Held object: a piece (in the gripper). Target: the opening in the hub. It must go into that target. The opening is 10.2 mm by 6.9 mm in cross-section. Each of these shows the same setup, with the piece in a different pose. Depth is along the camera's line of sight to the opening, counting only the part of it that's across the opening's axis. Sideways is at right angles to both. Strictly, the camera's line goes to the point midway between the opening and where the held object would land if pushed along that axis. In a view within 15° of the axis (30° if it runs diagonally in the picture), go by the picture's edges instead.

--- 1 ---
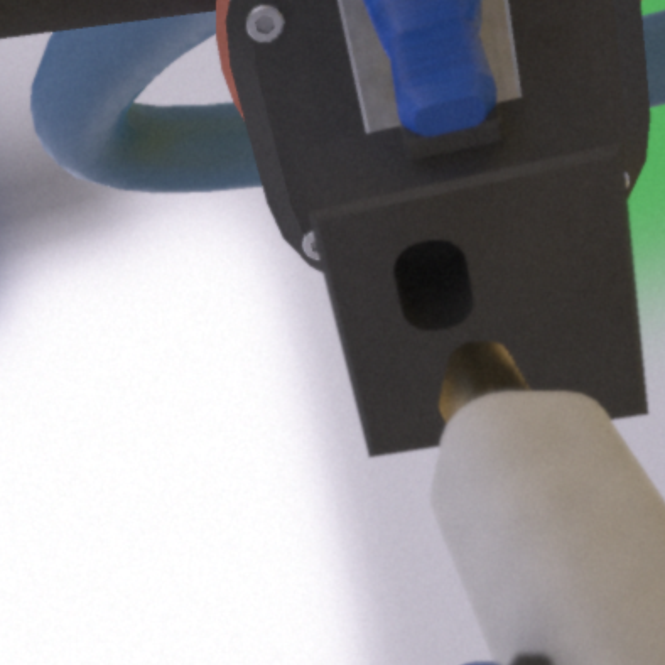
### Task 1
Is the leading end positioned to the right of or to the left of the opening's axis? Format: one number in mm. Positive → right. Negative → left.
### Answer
2.1
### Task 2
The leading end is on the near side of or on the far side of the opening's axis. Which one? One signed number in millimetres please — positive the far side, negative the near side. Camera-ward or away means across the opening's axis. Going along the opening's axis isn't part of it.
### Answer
5.0
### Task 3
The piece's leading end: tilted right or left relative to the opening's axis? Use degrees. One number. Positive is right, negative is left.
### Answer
-10
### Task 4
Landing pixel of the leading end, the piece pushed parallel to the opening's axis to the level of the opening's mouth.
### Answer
(462, 325)

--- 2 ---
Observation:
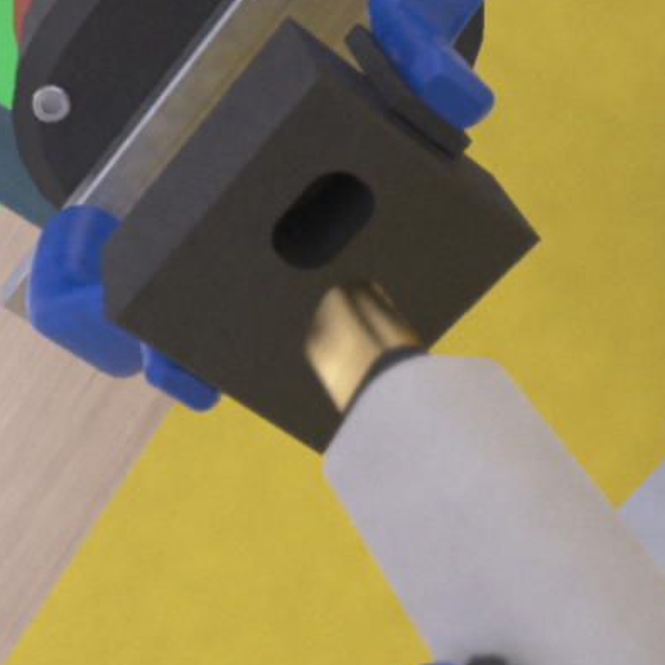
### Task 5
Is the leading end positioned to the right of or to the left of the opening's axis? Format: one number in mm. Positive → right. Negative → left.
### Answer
-1.8
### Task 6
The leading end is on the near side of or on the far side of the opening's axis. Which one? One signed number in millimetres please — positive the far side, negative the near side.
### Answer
4.6
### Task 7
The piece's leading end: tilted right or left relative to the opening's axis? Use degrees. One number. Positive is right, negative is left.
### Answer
-10
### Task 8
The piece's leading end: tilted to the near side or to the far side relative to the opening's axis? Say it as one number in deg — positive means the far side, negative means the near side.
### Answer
-19
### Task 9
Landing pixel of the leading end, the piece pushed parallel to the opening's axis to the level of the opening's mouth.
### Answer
(320, 269)

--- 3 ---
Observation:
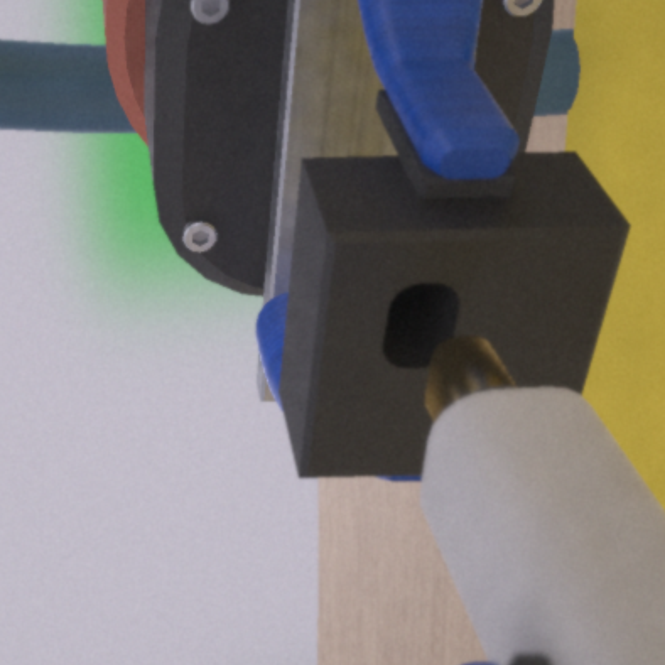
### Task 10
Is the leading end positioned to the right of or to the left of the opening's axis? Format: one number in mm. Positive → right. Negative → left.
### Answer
1.4
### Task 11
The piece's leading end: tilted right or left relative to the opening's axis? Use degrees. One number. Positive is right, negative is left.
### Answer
-3
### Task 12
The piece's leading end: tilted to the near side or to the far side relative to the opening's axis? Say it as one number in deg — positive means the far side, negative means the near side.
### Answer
2
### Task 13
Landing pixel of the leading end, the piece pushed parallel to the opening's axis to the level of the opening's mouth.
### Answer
(436, 326)

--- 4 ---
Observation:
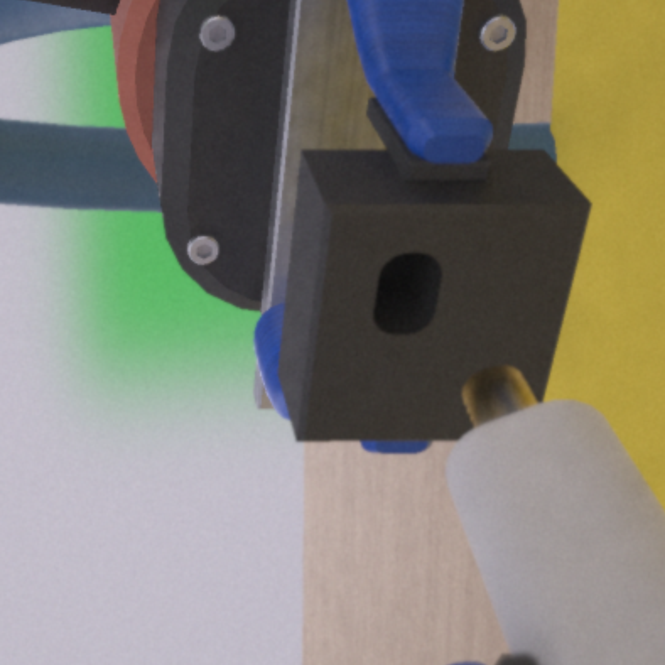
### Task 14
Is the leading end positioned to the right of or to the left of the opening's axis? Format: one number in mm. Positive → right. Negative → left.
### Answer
3.0
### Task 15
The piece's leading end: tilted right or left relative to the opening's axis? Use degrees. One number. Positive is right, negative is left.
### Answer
1
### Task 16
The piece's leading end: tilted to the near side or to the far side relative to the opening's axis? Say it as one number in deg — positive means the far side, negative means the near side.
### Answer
5
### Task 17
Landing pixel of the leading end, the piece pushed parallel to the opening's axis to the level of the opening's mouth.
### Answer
(438, 292)

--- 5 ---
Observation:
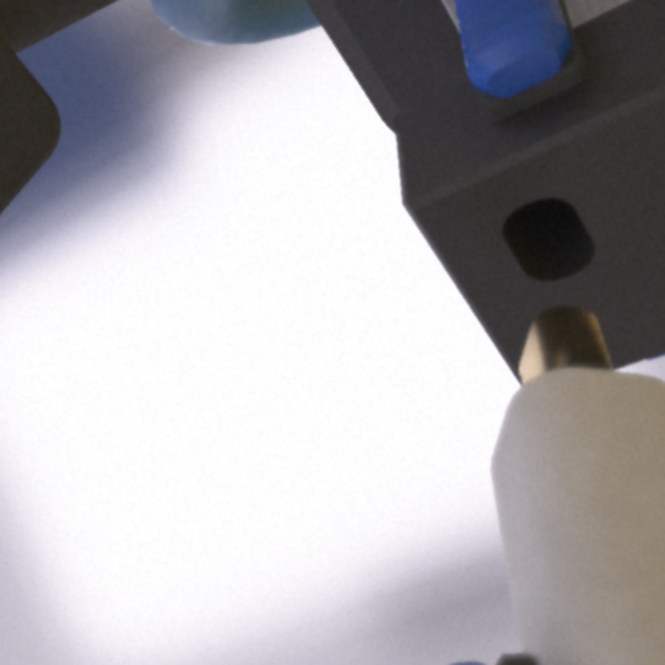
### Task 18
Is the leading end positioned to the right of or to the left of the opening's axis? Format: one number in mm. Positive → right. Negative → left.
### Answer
-1.2
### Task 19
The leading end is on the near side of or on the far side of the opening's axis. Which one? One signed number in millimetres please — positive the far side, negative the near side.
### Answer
2.4
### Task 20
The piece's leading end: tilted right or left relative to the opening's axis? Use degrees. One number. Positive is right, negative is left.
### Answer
-2
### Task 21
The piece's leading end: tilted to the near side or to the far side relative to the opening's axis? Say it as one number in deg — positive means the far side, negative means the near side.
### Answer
6
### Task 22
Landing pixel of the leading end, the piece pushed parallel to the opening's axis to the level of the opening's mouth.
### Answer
(539, 262)

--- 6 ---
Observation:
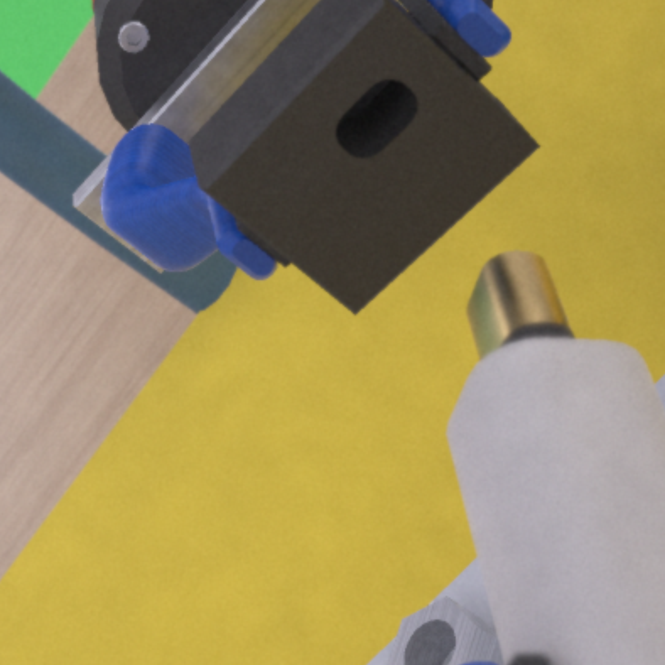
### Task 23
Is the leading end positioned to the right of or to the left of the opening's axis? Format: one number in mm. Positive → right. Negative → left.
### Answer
1.5
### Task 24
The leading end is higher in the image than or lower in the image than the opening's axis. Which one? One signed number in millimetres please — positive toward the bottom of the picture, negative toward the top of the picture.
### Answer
-1.2
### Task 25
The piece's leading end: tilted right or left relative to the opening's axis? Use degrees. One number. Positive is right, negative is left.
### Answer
1
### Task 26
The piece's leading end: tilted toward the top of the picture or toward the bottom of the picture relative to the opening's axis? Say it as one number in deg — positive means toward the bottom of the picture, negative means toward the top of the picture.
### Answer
-16
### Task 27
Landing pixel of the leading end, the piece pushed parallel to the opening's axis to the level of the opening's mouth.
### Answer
(390, 109)

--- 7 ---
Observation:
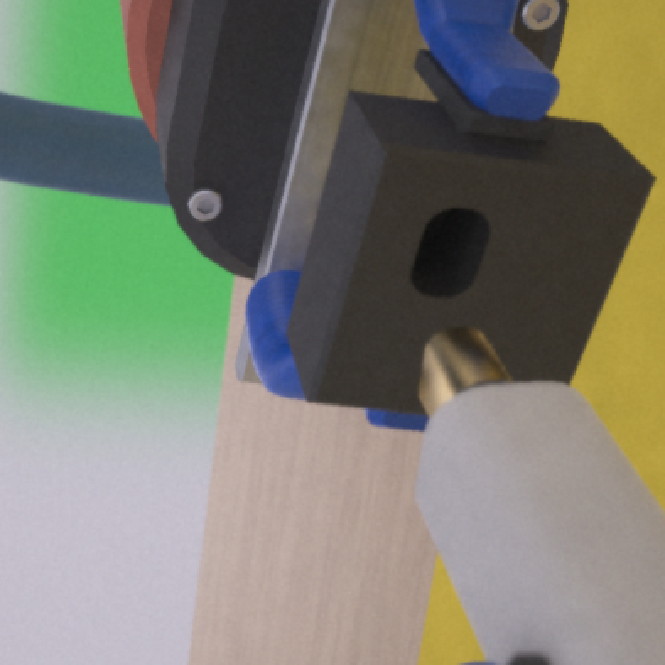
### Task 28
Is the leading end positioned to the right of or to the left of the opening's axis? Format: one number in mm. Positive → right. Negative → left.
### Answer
-4.9
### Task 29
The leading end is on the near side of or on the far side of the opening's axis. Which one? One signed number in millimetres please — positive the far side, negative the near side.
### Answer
0.8
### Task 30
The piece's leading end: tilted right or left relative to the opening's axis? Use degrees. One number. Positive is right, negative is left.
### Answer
-1
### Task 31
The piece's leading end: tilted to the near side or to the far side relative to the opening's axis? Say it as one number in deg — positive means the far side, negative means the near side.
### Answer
-3
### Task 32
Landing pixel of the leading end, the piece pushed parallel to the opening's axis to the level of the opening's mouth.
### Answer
(409, 283)
